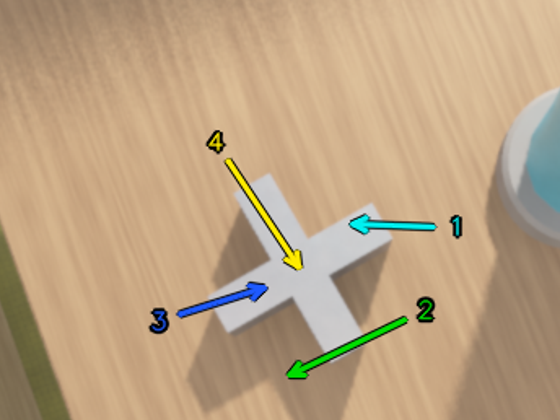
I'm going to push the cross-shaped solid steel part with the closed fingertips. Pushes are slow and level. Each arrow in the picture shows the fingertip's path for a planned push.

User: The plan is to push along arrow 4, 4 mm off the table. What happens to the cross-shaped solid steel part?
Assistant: It slides along with almost no turn.
